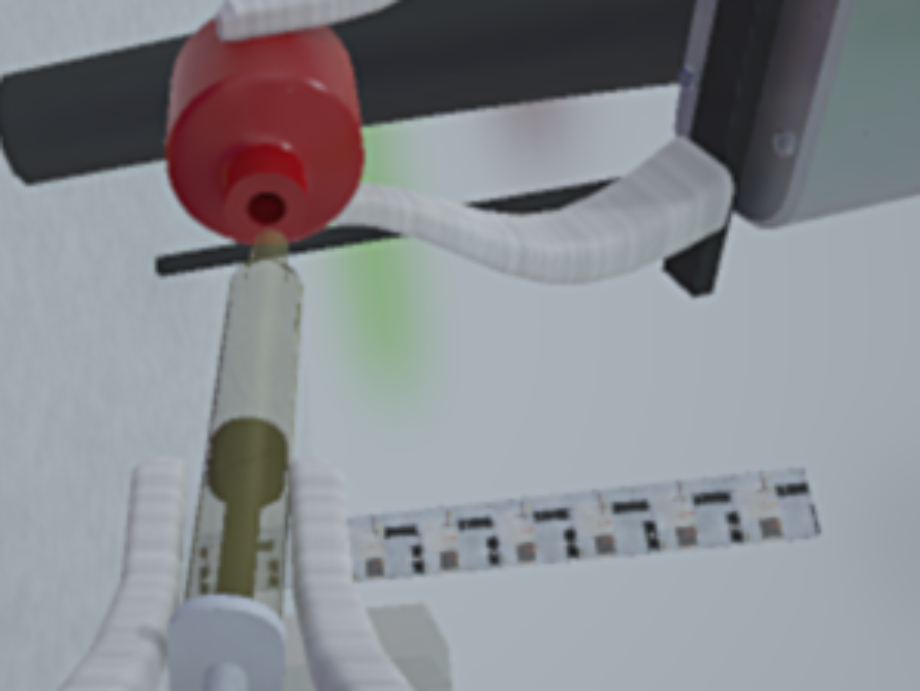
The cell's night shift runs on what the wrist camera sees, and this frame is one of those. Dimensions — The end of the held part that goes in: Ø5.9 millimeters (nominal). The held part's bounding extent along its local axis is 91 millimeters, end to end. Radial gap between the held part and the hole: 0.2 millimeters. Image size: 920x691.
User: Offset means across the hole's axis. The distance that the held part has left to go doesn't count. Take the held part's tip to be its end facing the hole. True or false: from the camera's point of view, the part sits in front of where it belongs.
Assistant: True
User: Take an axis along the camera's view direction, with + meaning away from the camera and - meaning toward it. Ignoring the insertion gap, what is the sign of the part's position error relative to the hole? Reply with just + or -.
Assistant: -
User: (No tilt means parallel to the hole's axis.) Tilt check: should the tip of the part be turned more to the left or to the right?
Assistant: left
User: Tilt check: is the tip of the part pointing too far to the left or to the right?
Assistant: right
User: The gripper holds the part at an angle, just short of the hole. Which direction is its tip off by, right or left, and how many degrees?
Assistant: Right, 4 degrees
